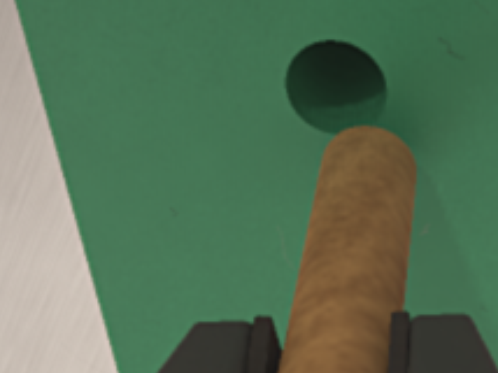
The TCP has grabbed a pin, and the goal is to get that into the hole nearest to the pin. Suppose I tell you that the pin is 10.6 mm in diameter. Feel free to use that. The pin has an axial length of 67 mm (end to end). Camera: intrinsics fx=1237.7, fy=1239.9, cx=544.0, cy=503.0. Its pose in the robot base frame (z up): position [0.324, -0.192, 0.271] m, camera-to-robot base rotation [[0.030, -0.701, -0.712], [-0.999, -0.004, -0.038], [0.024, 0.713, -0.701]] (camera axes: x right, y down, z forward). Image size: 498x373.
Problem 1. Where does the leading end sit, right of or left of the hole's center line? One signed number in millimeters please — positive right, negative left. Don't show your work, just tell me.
5.0
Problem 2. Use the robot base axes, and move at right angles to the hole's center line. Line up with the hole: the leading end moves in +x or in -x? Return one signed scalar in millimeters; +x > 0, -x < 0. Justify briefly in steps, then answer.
Move right ≈ -5.0 mm, along [-0.23, -0.97, 0.00]
Move away from the camera ≈ -6.6 mm, along [-0.97, 0.23, 0.00]
x: -5.0 × -0.23 + -6.6 × -0.97 = 7.6 mm
=> 7.6
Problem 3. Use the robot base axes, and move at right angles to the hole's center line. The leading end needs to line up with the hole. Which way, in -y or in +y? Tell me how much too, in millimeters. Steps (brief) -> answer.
Move right ≈ -5.0 mm, along [-0.23, -0.97, 0.00]
Move away from the camera ≈ -6.6 mm, along [-0.97, 0.23, 0.00]
y: -5.0 × -0.97 + -6.6 × 0.23 = 3.3 mm
=> +y, 3.3 mm
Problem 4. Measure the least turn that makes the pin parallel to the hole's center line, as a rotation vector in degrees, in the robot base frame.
[0, 0, 0]
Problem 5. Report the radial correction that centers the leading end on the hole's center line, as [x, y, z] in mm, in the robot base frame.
[7.5, 3.4, 0.0]
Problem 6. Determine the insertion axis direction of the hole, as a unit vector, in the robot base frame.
[0.00, 0.00, -1.00]
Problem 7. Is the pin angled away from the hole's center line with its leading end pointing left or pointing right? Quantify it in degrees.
0 deg
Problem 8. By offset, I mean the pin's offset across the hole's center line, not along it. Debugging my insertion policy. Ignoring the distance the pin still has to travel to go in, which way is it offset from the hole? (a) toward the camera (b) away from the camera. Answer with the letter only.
b
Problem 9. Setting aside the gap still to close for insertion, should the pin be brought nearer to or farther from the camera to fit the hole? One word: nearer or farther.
nearer
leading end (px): (369, 169)
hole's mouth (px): (336, 88)
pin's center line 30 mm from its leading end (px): (344, 334)
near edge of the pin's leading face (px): (377, 127)
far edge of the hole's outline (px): (329, 133)
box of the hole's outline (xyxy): [285, 40, 387, 134]
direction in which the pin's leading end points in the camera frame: [-0.02, -0.71, 0.71]
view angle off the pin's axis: 31 deg
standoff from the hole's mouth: 4.0 mm
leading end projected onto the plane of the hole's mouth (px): (372, 151)
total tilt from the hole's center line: 0 deg
